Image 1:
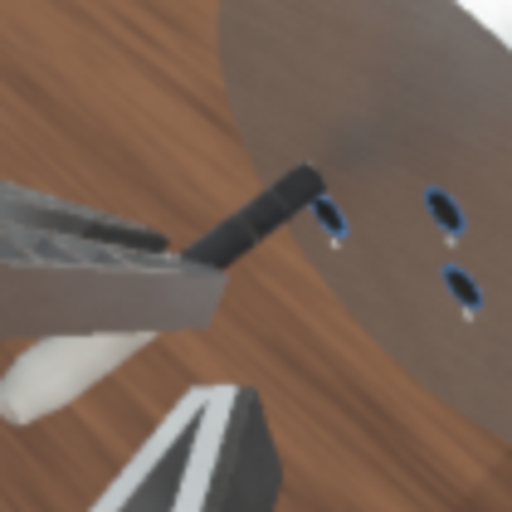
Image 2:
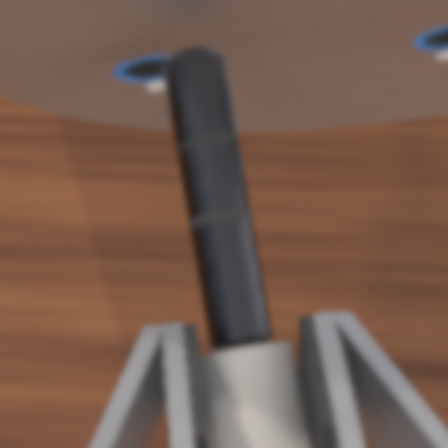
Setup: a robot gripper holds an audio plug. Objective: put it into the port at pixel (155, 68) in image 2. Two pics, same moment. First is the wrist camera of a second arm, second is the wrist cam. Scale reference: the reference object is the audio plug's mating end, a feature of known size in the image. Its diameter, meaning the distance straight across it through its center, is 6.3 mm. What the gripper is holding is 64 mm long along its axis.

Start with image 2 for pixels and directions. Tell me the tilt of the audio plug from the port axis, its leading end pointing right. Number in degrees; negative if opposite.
-3

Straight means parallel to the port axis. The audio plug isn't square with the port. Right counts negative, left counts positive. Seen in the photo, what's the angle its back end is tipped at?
-3°

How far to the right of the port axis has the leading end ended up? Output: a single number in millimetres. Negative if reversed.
4

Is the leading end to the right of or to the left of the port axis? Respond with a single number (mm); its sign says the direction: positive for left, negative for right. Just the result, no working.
-4

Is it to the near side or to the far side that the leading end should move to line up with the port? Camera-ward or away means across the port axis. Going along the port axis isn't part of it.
far side

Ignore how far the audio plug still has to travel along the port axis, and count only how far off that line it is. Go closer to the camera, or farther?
Farther.

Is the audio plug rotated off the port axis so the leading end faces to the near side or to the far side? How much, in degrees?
0 deg
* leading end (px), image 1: (315, 176)
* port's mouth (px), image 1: (328, 215)
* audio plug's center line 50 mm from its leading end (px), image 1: (81, 352)
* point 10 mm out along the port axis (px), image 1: (285, 246)
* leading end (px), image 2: (191, 54)
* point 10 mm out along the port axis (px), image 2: (165, 159)
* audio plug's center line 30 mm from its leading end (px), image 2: (243, 351)
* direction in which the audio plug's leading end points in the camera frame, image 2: [-0.17, -0.98, 0.08]
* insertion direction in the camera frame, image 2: [-0.11, -0.99, 0.08]
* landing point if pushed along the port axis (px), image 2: (188, 30)
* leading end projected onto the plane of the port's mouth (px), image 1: (326, 168)

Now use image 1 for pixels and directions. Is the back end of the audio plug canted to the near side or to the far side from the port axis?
near side

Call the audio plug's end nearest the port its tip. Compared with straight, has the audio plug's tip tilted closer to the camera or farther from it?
Farther from the camera.
